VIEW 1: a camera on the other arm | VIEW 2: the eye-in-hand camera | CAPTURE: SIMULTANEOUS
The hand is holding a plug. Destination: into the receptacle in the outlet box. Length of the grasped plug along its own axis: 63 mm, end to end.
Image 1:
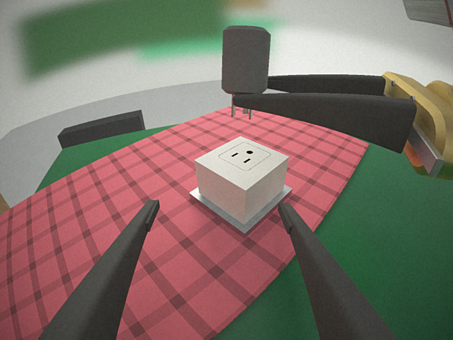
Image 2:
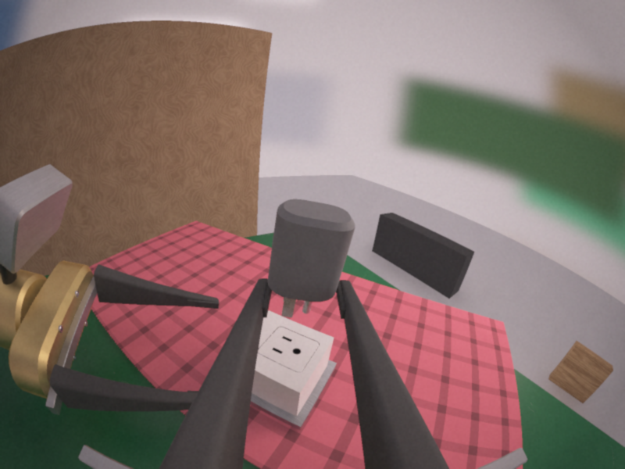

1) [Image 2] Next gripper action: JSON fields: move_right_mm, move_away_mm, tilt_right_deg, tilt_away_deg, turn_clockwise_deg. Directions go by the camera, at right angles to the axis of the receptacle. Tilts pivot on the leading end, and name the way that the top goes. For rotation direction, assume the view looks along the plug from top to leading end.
{"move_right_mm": -2.6, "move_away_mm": -2.4, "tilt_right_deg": -5, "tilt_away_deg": 1, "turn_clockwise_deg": 27}
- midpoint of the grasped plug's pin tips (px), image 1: (243,115)
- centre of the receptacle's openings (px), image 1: (245,155)
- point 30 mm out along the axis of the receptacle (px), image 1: (245,120)
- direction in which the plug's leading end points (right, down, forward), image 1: [-0.03, 0.85, 0.53]
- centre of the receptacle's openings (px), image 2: (288,347)
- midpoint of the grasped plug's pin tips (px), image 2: (296,310)
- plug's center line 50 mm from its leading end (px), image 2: (312,235)
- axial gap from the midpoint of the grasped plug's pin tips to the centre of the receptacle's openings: 32.1 mm
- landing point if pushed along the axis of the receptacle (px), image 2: (293,345)
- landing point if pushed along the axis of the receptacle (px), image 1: (242,153)
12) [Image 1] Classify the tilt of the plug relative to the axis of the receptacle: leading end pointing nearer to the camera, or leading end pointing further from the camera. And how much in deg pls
nearer, 5°
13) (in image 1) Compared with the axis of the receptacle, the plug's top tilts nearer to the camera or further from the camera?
further
